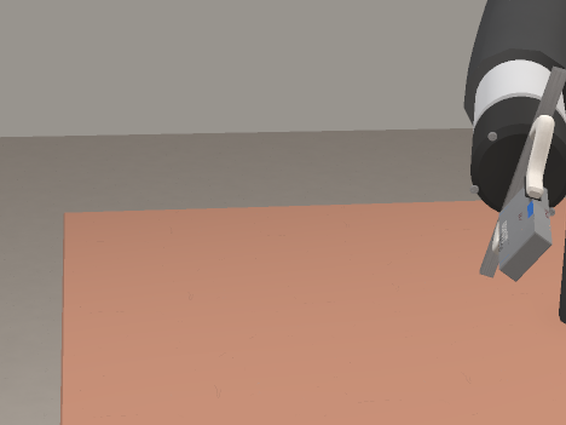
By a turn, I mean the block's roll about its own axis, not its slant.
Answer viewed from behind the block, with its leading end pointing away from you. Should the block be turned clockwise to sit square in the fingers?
Yes
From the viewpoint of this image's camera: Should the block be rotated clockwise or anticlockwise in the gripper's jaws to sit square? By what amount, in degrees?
21.2° anticlockwise
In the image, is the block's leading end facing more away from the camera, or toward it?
Toward
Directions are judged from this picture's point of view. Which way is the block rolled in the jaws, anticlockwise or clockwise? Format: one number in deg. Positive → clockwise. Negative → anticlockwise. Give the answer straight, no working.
21.2
